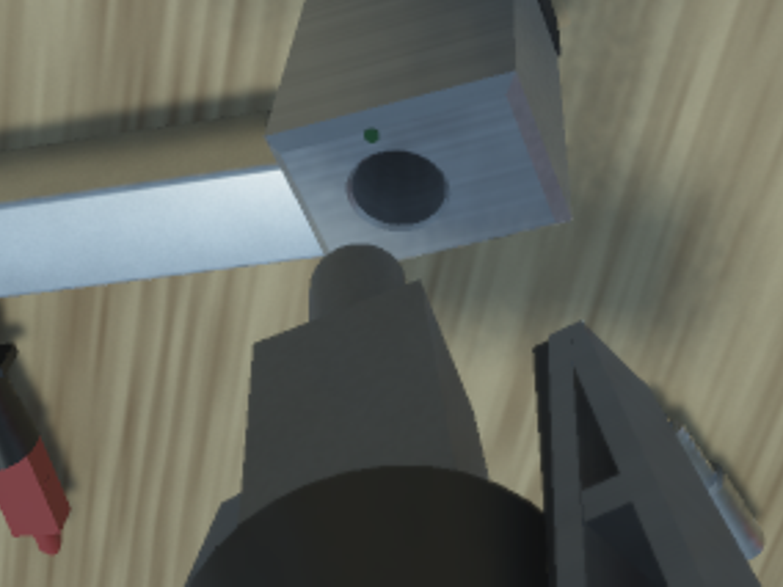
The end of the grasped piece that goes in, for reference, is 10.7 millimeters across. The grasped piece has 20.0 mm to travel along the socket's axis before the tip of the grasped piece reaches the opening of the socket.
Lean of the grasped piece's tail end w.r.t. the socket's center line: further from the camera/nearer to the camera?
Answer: nearer
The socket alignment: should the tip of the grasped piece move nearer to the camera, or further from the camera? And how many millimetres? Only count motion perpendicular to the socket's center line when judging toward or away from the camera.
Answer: 3 mm further
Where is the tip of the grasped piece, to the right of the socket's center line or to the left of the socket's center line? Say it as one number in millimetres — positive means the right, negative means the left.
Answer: -3
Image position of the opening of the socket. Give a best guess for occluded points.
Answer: [398, 191]
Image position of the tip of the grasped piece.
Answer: [357, 285]
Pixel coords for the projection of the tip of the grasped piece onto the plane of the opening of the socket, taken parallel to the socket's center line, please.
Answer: [375, 169]
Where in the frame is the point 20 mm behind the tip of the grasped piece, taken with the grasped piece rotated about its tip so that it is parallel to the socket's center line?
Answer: [334, 440]
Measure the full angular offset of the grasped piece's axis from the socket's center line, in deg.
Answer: 17
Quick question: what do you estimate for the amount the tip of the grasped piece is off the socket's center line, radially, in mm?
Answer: 5
